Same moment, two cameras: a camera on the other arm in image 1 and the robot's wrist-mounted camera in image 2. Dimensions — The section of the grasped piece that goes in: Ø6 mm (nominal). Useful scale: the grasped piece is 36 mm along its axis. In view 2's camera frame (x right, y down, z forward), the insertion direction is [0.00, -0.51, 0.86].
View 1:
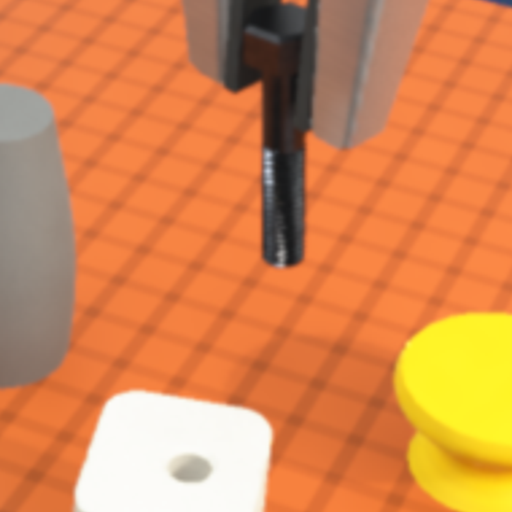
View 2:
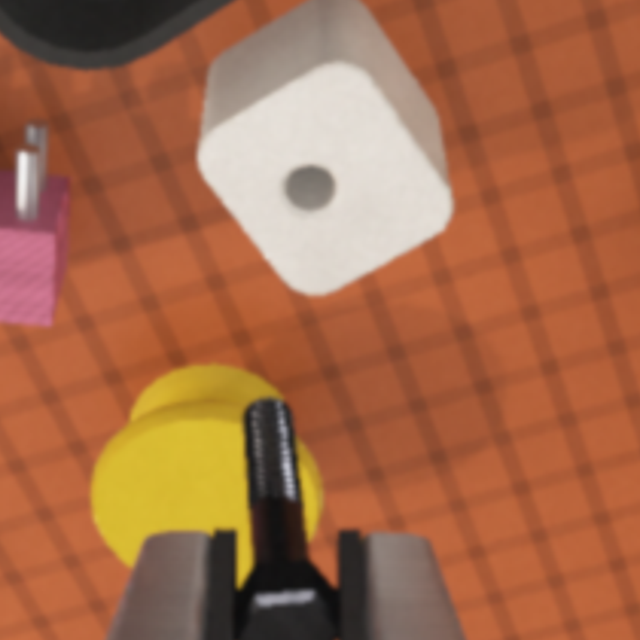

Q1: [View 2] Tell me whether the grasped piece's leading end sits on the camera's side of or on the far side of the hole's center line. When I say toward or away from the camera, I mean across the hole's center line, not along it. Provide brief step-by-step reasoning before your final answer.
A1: View 2: tip at (267, 417), hole at (311, 191)
View 1: tip at (283, 257), hole at (189, 464)
Let g be the gap along the axis, d the offset away from view 2's camera, and s the offset to the right in view 2
s ≈ -5.0 mm
In view 2 it looks 25.4 mm out along the axis: 0.48 g + 0.88 d + 0.02 s = 25.4
In view 1 it looks 28.9 mm out along the axis: 0.75 g + 0.5 d + 0.44 s = 28.9
Solving: g = 34.8 mm, d = 10.0 mm
=> far side
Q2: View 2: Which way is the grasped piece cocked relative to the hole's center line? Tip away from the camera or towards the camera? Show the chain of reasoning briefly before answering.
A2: Tip at (267, 417)
30 mm back along its center line: (284, 593)
If it were straight, that would be at (262, 604)
The difference has a component of 10.2 px towards the camera
At about 7.78 px/mm, that's 10.2 / 7.78 = 1.3 mm
Its rear end leans asin(1.3 / 30) = 2° that way, so its tip points away from the camera
=> away
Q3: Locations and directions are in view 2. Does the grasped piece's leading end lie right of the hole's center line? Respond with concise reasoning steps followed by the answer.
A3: Tip at (267, 417), hole at (311, 191)
Gap along the axis ≈ 34.9 mm
Pushed straight in, it lands at (272, 258)
Its miss has a component of 38.2 px left
Scale that way ≈ 7.67 px/mm
Offset = 38.2 / 7.67 = 5.0 mm
=> no
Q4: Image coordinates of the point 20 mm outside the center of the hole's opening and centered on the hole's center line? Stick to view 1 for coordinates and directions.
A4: (198, 356)
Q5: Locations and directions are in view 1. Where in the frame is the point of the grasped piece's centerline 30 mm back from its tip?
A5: (284, 61)
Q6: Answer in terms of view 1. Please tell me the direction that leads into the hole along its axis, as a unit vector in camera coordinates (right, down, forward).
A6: [-0.06, 0.78, 0.62]
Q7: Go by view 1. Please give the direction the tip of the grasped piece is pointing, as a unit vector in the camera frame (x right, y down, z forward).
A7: [0.02, 0.80, 0.61]
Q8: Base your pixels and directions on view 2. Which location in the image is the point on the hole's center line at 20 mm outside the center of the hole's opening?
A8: (312, 272)
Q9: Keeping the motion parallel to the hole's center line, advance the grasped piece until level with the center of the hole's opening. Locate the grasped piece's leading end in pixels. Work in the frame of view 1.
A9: (262, 450)
